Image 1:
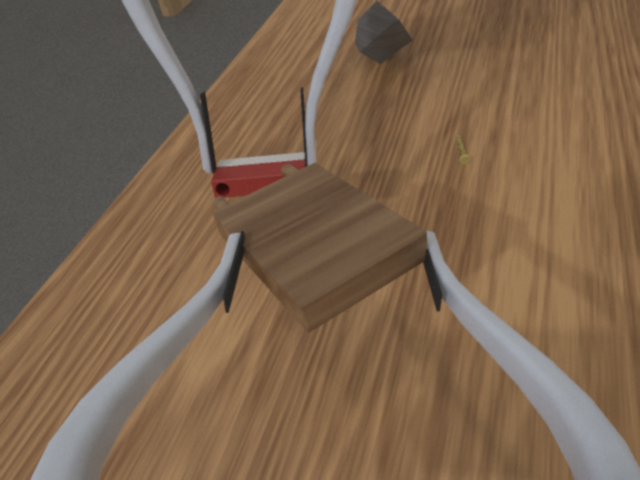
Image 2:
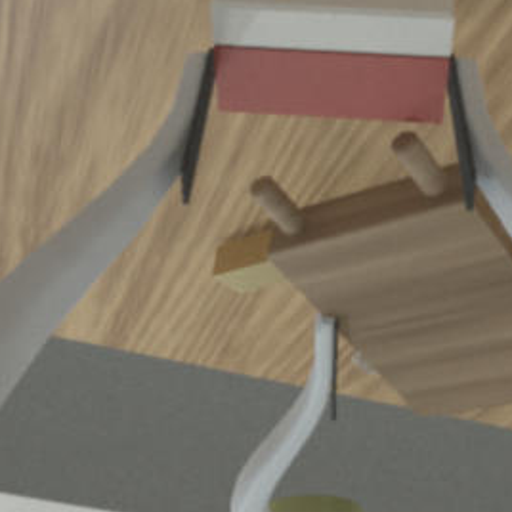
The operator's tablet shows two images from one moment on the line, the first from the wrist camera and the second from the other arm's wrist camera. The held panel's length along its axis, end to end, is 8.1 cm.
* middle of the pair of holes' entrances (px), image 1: [258, 186]
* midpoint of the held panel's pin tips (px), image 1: [253, 185]
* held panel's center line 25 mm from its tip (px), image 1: [281, 208]
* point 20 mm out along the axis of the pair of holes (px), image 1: [252, 207]
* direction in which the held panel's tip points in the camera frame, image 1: [-0.53, -0.43, 0.73]
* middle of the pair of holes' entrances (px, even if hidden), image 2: [331, 104]
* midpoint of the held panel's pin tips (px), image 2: [327, 163]
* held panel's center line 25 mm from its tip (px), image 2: [392, 241]
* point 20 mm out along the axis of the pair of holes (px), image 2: [329, 181]
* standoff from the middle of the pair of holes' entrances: 10.1 mm
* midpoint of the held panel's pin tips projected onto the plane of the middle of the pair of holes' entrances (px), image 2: [328, 122]
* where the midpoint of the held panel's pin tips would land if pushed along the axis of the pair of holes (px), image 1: [256, 175]

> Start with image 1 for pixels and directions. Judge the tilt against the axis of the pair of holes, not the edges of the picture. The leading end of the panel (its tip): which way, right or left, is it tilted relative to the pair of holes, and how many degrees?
Left, 30°

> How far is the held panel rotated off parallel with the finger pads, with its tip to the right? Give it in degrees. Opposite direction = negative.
-33

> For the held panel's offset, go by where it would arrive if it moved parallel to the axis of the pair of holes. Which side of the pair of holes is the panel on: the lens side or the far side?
the lens side

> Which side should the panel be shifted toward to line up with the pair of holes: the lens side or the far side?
the far side

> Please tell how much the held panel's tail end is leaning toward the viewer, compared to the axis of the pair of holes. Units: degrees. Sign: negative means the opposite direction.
13

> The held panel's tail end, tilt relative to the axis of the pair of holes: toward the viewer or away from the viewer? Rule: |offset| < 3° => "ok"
toward

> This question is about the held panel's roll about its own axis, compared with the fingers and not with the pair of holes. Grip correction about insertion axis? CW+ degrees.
+12°

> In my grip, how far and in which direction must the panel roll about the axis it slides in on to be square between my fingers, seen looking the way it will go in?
12° clockwise

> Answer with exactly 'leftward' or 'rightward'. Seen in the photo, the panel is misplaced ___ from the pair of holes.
leftward

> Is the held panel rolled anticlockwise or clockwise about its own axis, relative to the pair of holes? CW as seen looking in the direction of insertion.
anticlockwise

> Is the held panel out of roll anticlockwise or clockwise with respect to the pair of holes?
anticlockwise

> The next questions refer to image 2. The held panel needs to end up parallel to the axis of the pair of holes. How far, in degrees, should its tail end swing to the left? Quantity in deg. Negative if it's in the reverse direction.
33

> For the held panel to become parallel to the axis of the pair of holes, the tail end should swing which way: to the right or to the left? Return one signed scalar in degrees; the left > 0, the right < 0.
33
